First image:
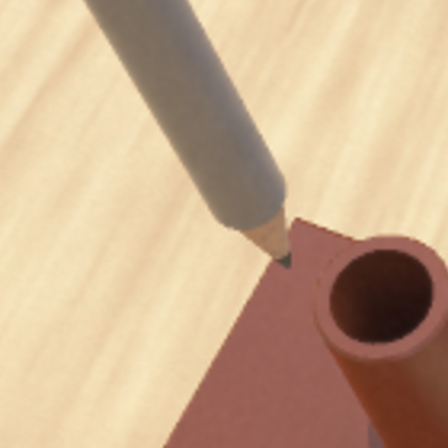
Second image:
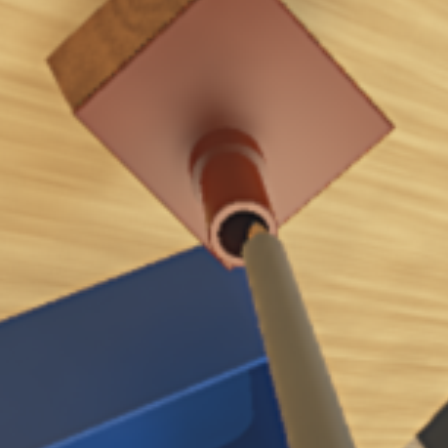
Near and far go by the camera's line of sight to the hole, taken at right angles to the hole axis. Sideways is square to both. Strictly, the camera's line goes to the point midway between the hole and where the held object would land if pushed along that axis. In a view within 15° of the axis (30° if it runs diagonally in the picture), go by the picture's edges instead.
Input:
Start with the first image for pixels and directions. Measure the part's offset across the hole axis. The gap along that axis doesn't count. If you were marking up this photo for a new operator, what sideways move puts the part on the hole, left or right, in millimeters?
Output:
Right, 6.3 mm
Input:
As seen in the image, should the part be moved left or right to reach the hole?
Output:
Right
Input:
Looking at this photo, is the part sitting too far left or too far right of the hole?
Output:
It's sitting too far left.
